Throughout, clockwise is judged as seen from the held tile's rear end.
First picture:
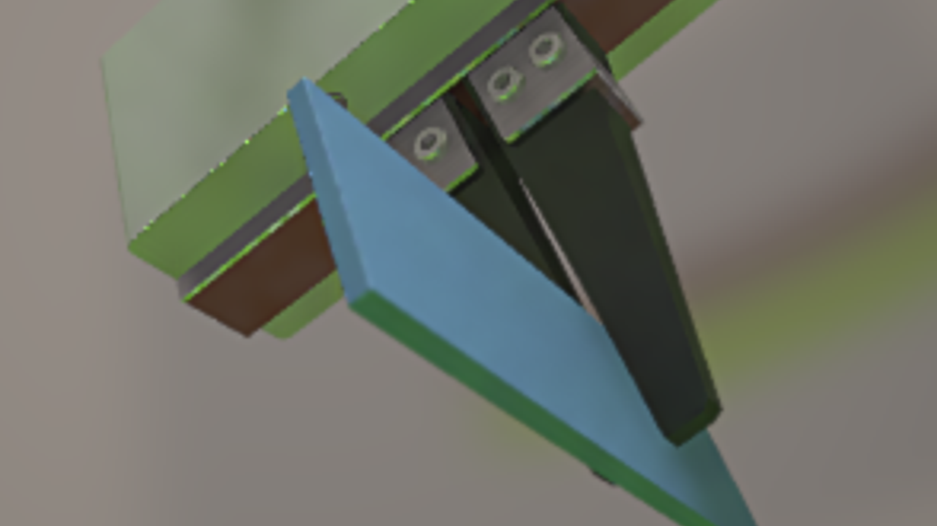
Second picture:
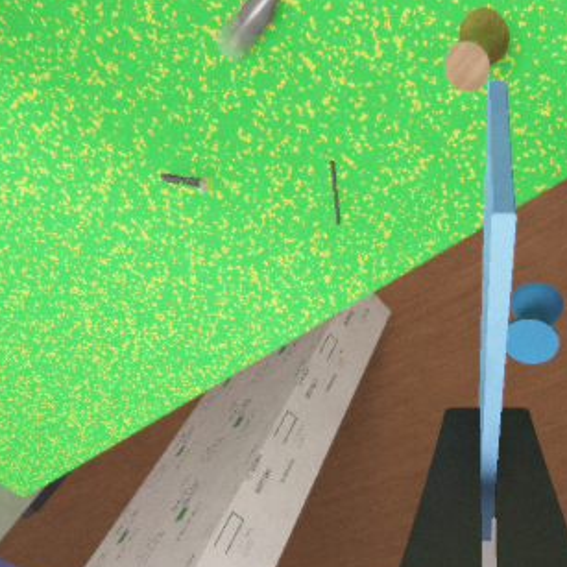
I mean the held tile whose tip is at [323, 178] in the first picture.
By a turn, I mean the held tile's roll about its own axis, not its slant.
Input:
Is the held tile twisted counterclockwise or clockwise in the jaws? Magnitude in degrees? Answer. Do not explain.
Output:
0 degrees
